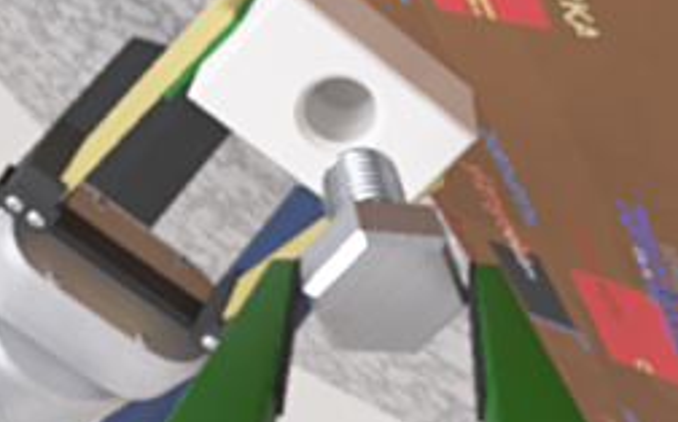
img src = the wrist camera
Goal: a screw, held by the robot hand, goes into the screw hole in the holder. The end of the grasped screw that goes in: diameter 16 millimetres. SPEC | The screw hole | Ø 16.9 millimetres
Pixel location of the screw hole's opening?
[340, 114]

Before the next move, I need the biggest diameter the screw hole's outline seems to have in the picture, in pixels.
76 px

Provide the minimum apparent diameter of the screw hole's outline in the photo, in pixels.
67 px

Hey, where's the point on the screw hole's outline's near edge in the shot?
[343, 80]

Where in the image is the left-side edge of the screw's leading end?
[323, 178]

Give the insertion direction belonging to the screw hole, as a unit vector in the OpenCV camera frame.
[0.03, -0.39, 0.92]

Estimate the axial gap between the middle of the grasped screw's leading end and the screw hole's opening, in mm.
27.8 mm

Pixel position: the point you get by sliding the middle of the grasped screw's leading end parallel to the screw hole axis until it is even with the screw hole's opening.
[365, 116]

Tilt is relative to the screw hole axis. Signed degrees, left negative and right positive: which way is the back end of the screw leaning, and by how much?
+9°

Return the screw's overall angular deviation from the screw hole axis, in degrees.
9 degrees
